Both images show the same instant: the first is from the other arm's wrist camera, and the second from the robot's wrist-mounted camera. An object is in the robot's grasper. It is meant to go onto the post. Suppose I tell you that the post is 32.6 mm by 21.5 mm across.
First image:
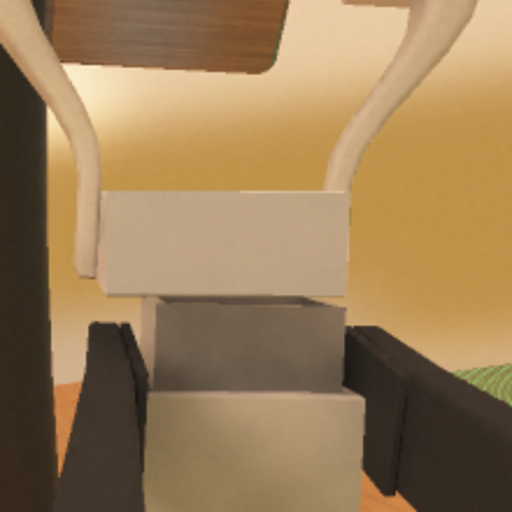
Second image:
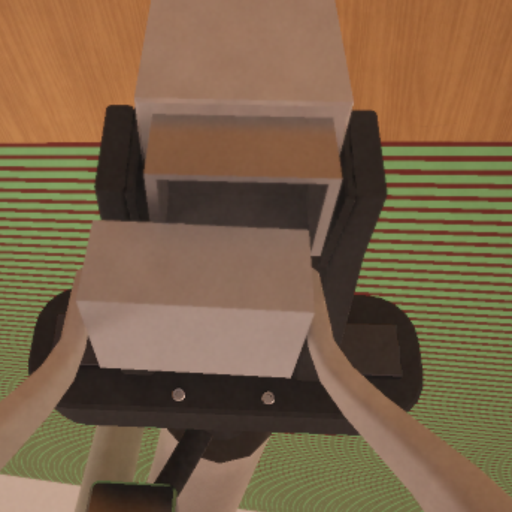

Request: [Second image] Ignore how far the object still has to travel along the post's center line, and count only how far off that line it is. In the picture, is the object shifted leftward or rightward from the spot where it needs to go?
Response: It's shifted leftward.
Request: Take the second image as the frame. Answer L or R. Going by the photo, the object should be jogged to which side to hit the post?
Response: R
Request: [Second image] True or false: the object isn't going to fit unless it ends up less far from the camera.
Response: True
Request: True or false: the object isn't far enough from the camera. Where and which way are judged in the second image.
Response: False
